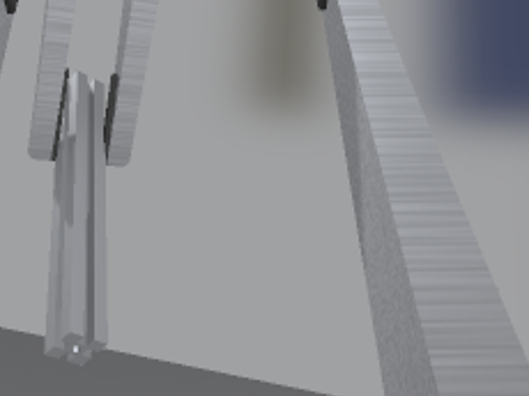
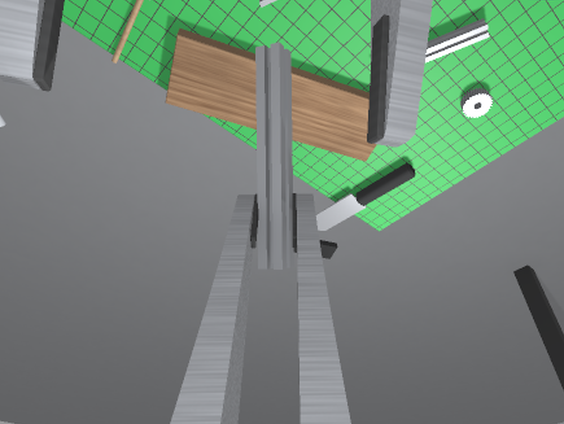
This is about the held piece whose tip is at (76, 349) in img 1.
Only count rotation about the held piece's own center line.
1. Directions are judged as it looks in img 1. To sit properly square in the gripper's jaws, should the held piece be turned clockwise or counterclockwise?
Counterclockwise
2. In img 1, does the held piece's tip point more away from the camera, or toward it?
Toward
